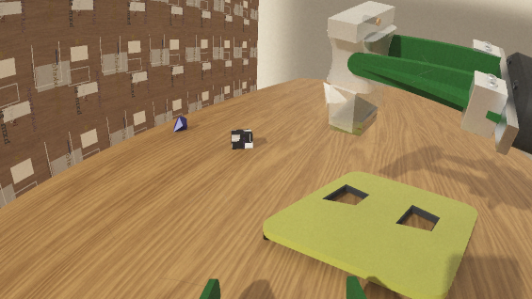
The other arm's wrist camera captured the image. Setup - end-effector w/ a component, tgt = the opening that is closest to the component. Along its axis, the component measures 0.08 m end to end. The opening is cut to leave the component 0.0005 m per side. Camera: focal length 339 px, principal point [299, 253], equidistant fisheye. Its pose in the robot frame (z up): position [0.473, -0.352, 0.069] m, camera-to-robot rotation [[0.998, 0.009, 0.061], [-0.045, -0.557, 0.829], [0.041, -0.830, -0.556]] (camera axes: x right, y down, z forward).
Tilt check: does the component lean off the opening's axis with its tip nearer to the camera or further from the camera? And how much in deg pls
Further, 24.9°

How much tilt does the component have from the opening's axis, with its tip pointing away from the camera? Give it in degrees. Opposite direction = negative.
24.9

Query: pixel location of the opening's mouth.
[348, 195]

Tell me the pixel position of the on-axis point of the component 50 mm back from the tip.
[360, 57]

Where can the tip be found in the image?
[355, 123]

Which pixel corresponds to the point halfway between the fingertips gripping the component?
[357, 50]

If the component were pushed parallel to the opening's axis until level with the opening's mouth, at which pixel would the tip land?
[347, 194]

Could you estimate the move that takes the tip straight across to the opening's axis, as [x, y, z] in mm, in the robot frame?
[0.0, -2.3, 0.0]

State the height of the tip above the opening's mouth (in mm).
52.8 mm

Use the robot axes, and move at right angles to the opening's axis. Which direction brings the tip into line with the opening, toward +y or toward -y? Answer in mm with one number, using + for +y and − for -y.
-2.3

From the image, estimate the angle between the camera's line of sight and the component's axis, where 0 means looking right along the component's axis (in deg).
54.1°

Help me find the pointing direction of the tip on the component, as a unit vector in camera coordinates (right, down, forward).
[0.04, 0.53, 0.85]

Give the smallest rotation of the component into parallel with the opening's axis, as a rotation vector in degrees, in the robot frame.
[-24, 6, 0]
